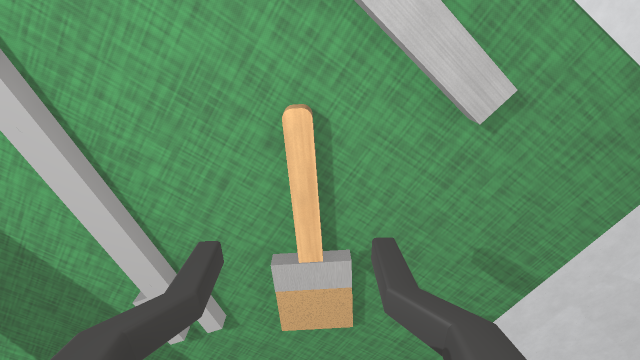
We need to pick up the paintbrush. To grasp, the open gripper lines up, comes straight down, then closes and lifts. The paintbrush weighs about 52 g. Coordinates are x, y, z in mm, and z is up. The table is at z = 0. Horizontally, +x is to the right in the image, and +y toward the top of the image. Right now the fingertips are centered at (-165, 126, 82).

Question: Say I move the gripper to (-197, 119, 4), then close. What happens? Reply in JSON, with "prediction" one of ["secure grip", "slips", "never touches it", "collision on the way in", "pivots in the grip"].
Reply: {"prediction": "collision on the way in"}

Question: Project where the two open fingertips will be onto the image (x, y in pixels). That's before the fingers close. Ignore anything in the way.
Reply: (208, 189) and (305, 187)

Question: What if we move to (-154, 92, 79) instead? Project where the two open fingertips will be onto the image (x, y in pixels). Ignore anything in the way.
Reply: (255, 304) and (388, 301)

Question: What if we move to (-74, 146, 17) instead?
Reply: (397, 158) and (505, 156)

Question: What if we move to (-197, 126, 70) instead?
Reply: (160, 237) and (299, 235)

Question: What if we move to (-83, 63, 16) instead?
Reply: (372, 263) and (462, 261)
